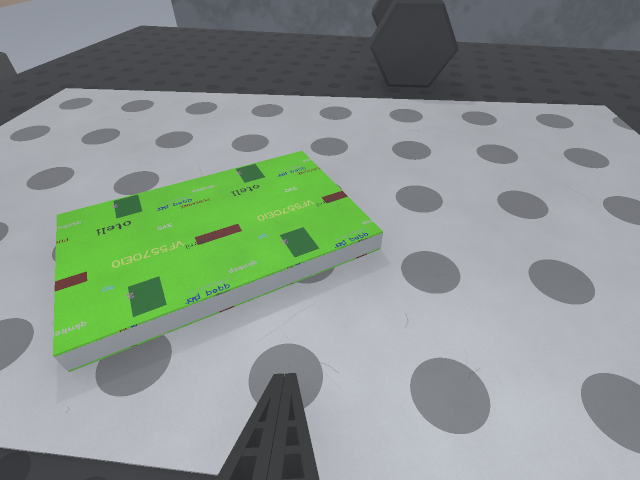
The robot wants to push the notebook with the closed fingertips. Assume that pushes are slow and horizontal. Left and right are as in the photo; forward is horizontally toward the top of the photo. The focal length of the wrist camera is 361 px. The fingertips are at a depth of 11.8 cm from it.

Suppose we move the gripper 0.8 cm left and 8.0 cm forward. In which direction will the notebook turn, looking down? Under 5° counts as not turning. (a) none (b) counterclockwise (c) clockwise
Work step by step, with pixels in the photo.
The push goes from (285, 389) to (280, 229).
In the photo, it goes mostly up.
The center of mass is at (216, 231).
The push's line passes right of the center of mass.
Pushing up, right of the center of mass, turns it counterclockwise.
Answer: b

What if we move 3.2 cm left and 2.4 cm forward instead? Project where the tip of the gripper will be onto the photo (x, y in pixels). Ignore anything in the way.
(204, 327)
